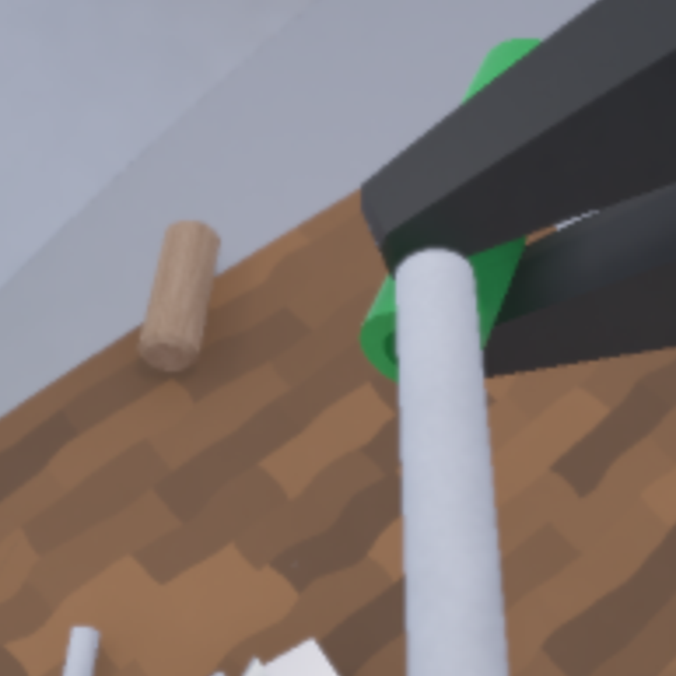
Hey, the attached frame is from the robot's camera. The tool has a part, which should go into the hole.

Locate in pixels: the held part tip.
(434, 278)

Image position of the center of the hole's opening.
(415, 354)

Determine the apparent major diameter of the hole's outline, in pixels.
70 px

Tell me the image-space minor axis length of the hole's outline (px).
41 px

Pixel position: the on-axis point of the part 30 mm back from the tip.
(451, 548)

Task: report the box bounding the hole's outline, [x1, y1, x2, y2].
[382, 330, 449, 377]

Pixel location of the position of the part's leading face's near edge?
(444, 250)

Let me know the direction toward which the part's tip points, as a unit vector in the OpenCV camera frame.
[-0.01, -0.83, 0.55]

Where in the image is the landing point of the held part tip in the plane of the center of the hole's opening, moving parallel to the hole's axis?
(445, 254)

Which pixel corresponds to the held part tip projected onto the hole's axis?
(405, 376)

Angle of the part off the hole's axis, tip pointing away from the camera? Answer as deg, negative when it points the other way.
8

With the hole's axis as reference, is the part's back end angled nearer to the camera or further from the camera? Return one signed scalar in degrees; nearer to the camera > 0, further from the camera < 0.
8

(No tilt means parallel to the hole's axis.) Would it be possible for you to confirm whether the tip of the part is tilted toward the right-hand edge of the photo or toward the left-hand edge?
It is tilted toward the left-hand edge.

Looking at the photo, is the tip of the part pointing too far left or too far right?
It's pointing too far left.

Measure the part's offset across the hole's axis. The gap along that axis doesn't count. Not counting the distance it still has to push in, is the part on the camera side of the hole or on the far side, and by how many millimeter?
On the camera side, 16.9 mm.
